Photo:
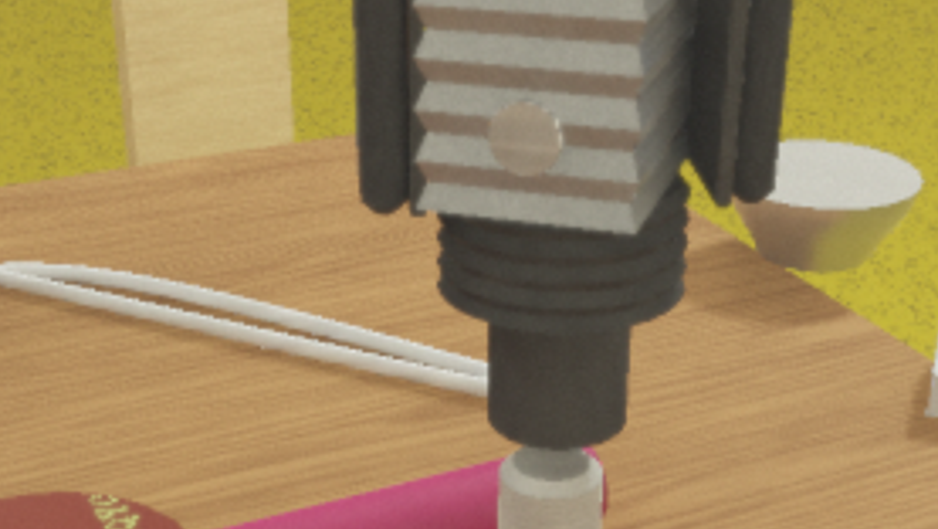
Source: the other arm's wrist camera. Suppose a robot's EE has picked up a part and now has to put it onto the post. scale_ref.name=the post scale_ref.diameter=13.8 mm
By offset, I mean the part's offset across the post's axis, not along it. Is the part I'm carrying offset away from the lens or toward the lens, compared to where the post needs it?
It's offset away from the lens.
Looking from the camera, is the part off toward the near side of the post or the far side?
Far side
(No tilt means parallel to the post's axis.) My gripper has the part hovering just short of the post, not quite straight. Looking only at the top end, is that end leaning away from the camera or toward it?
Away from the camera.
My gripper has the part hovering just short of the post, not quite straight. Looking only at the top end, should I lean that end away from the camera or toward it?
Toward the camera.
